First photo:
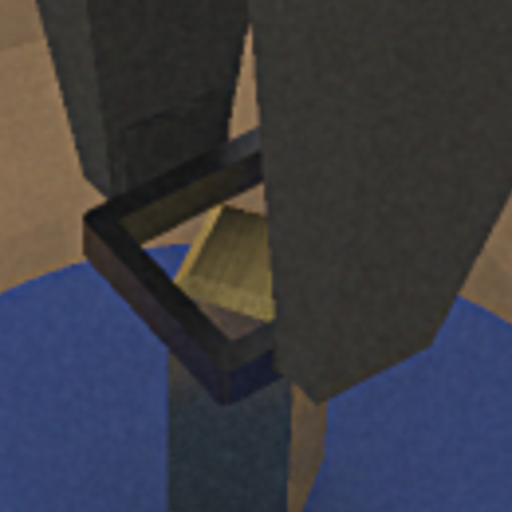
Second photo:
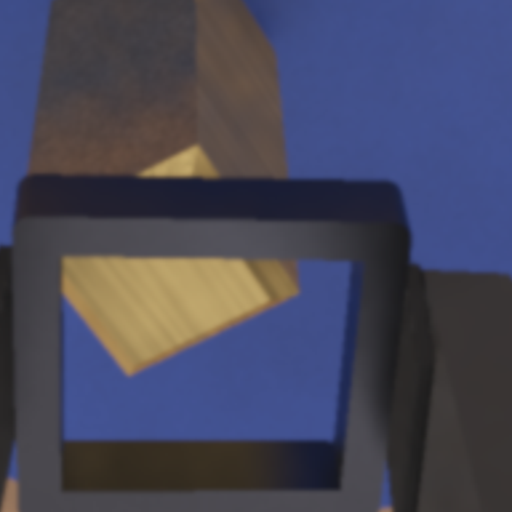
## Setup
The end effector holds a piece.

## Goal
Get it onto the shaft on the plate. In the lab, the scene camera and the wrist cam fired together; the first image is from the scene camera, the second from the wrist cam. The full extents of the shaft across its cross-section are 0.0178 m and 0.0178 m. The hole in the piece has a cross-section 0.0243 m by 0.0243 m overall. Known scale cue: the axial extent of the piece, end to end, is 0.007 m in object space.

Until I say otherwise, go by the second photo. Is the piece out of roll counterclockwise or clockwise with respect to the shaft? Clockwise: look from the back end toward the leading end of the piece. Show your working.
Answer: Across its leading end, its midline runs from (19,330) to (386,333)
Matched to the shaft, that would run from (50,408) to (366,251)
So it's rolled about 33° clockwise
Final answer: Clockwise
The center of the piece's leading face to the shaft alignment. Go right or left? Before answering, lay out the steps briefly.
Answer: Leading end at (205,331), shaft at (161,278)
Gap along the axis ≈ 1.6 mm
Pushed straight on, it lands at (204,320)
Its miss has a component of 43.2 px right
Scale that way ≈ 11.58 px/mm
Offset = 43.2 / 11.58 = 3.7 mm
Final answer: Left
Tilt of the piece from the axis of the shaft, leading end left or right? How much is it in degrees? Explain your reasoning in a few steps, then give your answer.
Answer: Leading end at (205,331)
10 mm back along its center line: (208,403)
If it were straight, that would be at (206,404)
The difference has a component of 2.1 px right
At about 12.23 px/mm, that's 2.1 / 12.23 = 0.2 mm
Its back end leans asin(0.2 / 10) = 1° that way, so its leading end points left
Final answer: Left, 1°
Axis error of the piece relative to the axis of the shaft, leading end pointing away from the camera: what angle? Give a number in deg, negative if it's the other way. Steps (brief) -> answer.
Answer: If it were straight, the piece would be seen about 37° from end-on
It's seen about 36° from end-on
Its back end leans 37 - 36 = 1° closer to the camera, so its leading end points farther from the camera
Final answer: +1
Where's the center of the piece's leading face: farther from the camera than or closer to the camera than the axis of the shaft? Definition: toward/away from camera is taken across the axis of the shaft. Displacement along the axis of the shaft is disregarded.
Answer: Farther
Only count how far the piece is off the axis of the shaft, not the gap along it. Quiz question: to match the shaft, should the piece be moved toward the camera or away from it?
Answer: Toward it
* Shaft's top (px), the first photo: (254,252)
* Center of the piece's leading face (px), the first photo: (246,276)
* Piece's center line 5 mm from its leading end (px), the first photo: (248,250)
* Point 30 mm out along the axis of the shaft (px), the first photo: (261,85)
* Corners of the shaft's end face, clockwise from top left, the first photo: (224,203), (320,232), (287,304), (188,273)
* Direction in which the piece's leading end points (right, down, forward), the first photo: [0.02, 0.82, 0.58]
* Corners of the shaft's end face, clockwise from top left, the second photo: (49,255), (189,185), (270,300), (135,365)
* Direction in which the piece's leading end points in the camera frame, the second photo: [-0.09, -0.53, 0.84]
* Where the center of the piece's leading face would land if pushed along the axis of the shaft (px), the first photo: (246,285)
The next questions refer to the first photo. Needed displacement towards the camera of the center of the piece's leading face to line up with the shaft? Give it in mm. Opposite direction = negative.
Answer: -5.8
